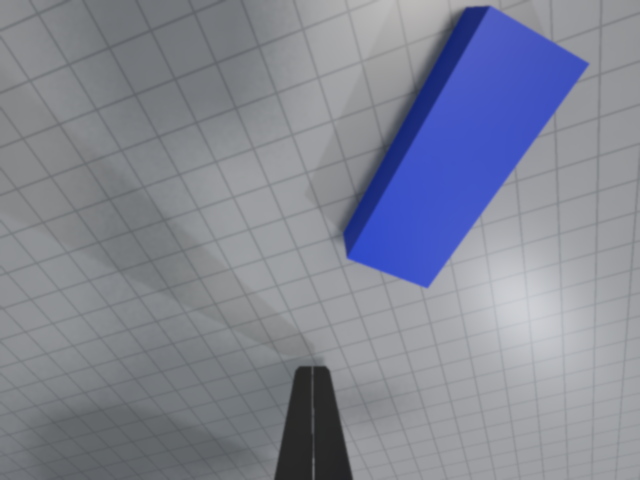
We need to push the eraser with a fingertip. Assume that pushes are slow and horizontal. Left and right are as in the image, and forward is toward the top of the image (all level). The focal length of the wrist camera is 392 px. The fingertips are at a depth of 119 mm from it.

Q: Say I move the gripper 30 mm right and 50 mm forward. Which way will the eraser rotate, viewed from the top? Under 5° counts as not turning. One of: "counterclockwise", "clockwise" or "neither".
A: counterclockwise
